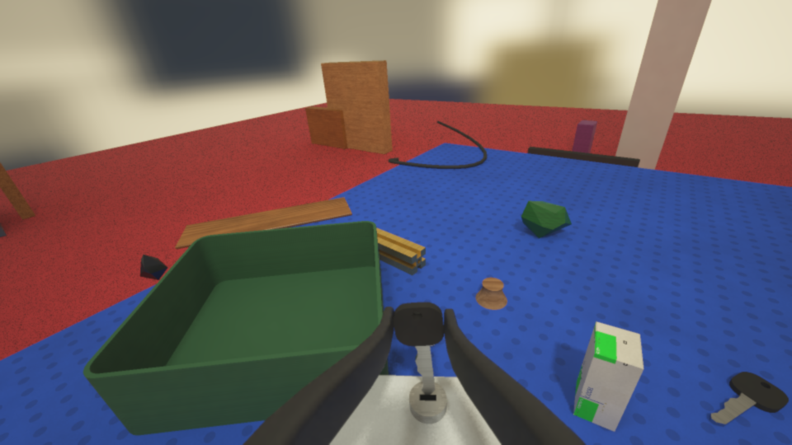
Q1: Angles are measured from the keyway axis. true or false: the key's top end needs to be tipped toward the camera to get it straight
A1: true

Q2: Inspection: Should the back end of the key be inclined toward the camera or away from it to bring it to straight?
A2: The back end should be inclined 5° toward the camera.

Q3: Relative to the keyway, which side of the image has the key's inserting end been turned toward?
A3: Right

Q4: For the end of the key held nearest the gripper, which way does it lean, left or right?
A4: left

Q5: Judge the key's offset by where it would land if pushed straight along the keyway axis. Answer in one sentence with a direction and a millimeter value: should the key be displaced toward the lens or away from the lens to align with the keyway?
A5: It should be displaced 2.4 mm toward the lens.

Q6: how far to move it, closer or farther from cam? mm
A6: closer, 2.4 mm
